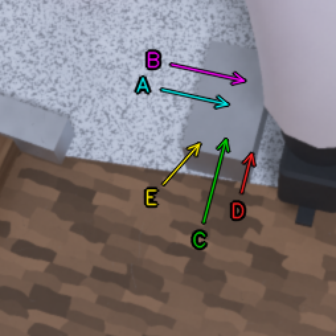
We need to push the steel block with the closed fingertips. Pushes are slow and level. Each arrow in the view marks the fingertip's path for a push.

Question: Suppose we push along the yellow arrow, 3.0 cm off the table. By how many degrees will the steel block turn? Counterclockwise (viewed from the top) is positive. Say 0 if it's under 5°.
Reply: 0
